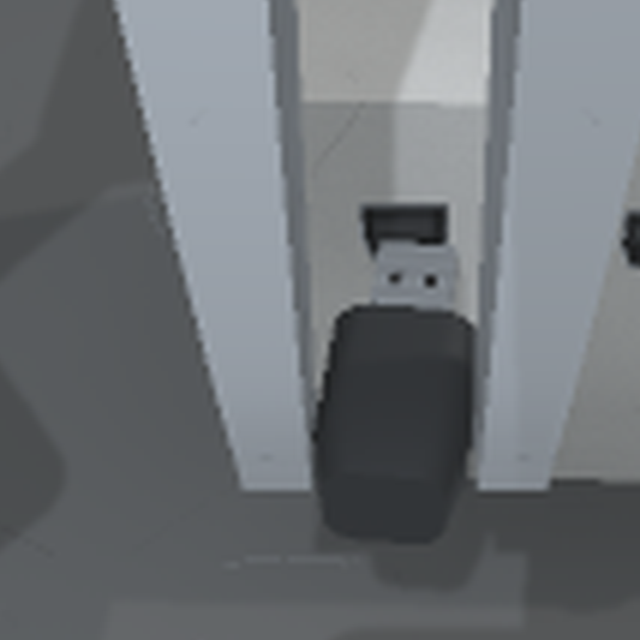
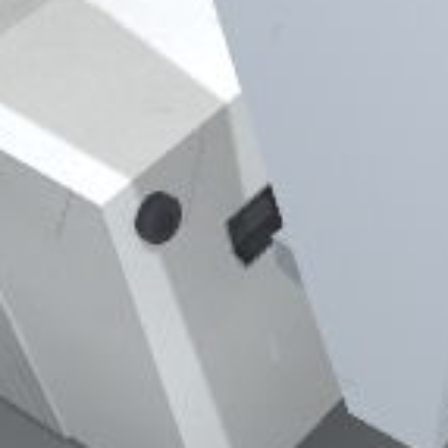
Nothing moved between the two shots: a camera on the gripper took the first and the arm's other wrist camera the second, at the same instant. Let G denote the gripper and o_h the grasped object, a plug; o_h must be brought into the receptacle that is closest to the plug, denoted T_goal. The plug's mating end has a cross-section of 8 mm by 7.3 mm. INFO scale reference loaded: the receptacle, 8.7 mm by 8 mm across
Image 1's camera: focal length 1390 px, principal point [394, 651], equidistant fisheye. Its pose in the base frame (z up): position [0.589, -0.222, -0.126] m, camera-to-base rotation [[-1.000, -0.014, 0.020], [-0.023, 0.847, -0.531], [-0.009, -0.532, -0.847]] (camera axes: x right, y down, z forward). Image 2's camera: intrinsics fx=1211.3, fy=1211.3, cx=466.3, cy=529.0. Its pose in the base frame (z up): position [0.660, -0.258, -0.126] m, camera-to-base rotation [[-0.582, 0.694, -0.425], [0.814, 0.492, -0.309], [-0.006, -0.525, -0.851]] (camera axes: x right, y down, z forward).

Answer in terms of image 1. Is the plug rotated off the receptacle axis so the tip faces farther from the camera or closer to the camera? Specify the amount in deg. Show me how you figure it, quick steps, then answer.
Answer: If it were straight, the plug would be seen about 42° from end-on
It's seen about 42° from end-on
Its back end leans 42 - 42 = 0°
Final answer: 0°
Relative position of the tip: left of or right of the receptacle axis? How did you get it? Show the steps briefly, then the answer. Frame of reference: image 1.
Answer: Tip at [418, 268], receptacle at [404, 233]
Gap along the axis ≈ 4.7 mm
Pushed straight in, it lands at [419, 239]
Its miss has a component of 14.8 px right
Scale that way ≈ 9.32 px/mm
Offset = 14.8 / 9.32 = 1.6 mm
Final answer: right
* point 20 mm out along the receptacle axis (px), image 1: [400, 366]
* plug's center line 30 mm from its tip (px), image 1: [386, 486]
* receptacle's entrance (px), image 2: [258, 225]
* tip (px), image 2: [299, 239]
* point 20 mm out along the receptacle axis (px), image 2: [397, 301]
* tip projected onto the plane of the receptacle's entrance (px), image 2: [268, 222]
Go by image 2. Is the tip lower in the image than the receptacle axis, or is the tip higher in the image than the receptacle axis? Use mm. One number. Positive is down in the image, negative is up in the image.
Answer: -0.8
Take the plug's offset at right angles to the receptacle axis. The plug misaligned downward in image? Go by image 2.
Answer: No
